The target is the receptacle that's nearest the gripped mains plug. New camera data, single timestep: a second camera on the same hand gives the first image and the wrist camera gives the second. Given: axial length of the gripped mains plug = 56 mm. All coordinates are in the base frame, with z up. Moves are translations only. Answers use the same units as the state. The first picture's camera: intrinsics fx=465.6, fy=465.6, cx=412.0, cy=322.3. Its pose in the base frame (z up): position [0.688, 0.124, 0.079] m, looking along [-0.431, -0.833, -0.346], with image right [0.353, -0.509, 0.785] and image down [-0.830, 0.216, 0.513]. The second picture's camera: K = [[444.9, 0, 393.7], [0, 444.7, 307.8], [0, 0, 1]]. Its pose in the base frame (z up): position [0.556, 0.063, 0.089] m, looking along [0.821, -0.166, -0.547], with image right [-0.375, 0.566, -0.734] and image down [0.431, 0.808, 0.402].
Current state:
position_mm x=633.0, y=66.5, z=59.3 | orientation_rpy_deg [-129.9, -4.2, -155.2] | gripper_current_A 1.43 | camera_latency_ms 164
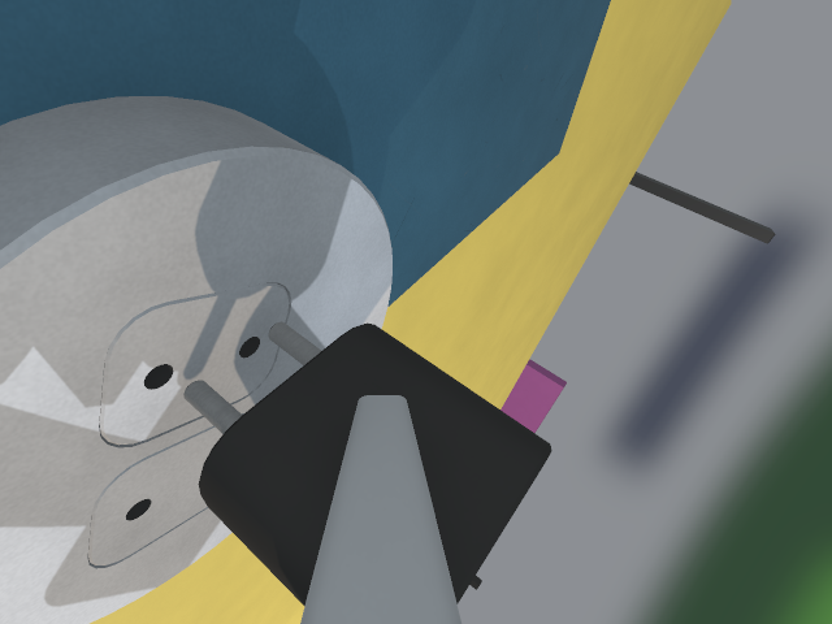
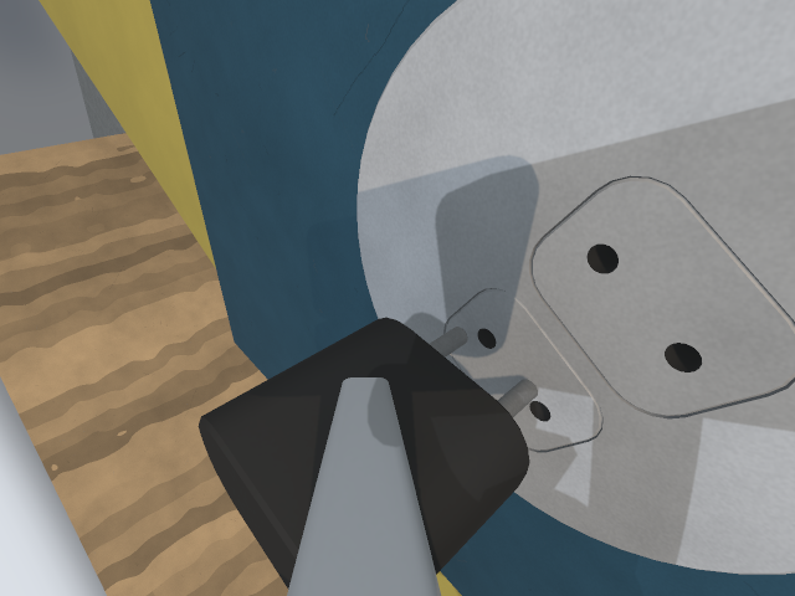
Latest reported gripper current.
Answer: 1.43 A

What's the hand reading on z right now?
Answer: 59.3 mm

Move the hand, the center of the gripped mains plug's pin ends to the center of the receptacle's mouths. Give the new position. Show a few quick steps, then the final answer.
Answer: Now at x=633.0, y=66.5, z=59.3
Move by x=-0.2, y=4.9, z=-1.7
x: 633.0 - 0.2 = 632.8
y: 66.5 + 4.9 = 71.4
z: 59.3 - 1.7 = 57.6
Final answer: x=632.8, y=71.4, z=57.6
